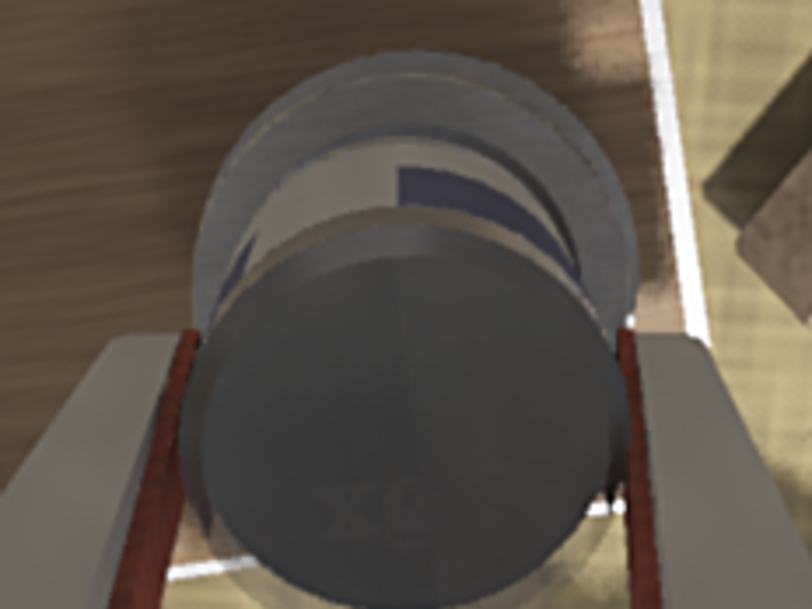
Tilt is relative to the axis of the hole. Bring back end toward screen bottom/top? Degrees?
Toward screen top, 5°
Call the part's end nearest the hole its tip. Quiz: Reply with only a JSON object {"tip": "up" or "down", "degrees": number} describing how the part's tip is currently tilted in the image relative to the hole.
{"tip": "up", "degrees": 5}
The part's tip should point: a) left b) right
b
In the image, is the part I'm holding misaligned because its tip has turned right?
No
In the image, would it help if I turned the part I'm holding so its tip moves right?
Yes
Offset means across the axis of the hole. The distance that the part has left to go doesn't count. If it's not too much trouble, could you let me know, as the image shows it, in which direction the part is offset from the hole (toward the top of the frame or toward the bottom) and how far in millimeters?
Toward the top of the frame, 1.6 mm
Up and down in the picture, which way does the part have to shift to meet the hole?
Down
